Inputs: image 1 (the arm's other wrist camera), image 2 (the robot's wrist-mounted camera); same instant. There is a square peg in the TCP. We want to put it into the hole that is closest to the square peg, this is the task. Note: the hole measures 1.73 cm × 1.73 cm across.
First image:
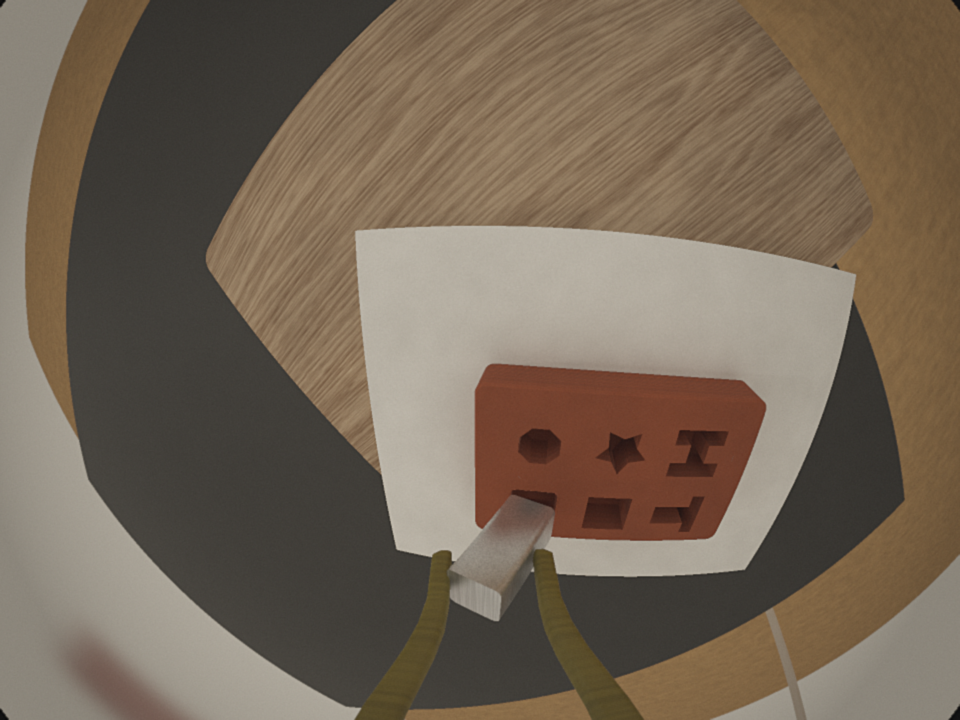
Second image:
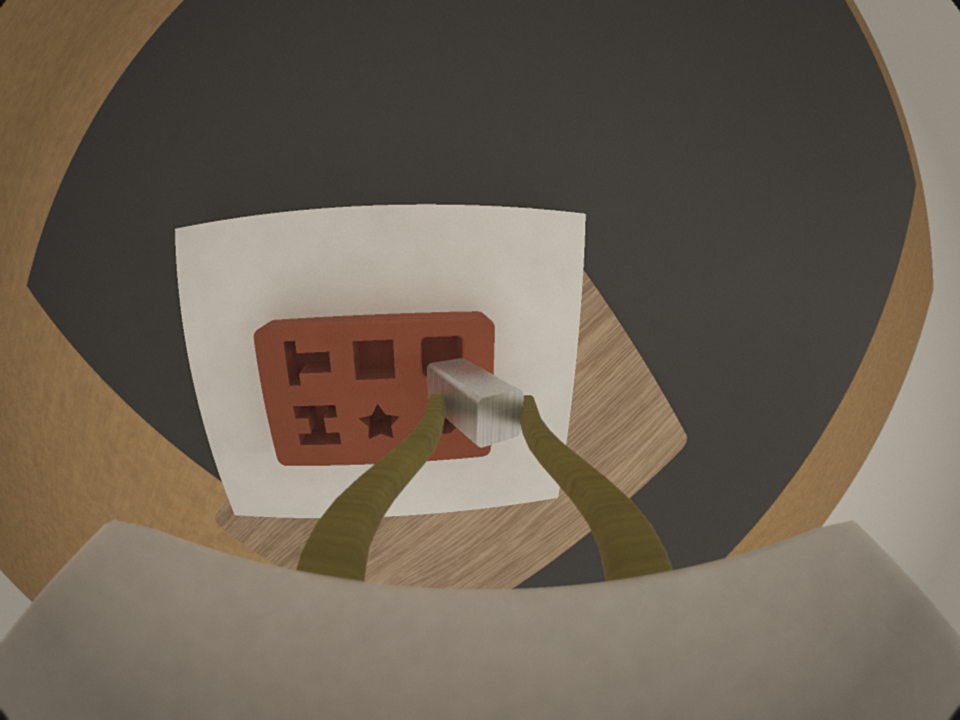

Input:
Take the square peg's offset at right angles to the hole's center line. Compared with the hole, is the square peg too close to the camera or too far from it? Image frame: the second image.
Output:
Too far
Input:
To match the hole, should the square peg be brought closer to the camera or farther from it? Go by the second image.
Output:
Closer
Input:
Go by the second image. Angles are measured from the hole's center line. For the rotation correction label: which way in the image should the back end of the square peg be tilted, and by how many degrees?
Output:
Left, 19°
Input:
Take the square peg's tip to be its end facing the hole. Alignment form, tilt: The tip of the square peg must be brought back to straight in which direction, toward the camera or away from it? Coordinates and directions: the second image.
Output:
The tip must be brought back 6° away from the camera.
